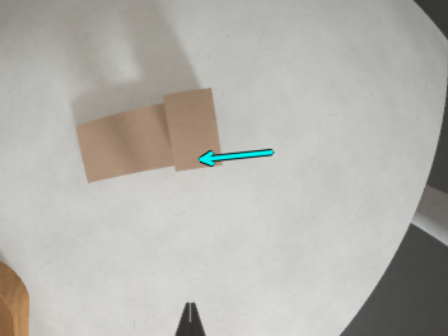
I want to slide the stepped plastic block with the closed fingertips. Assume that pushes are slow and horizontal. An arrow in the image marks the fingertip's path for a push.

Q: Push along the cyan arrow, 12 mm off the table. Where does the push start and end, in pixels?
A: From [271, 152] to [201, 159]

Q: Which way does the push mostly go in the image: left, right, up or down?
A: left

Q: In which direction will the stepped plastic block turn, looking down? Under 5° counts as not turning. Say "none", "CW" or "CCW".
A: CW
